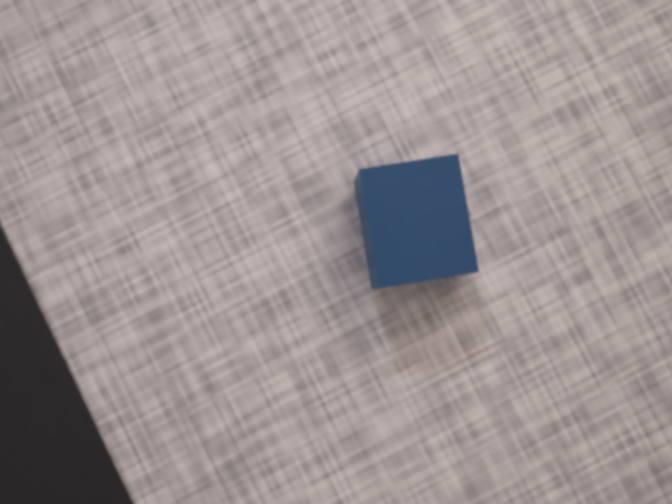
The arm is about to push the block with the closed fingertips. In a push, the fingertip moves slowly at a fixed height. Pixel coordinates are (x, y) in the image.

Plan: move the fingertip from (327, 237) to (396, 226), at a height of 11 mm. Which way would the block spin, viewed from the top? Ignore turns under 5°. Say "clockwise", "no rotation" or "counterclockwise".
no rotation
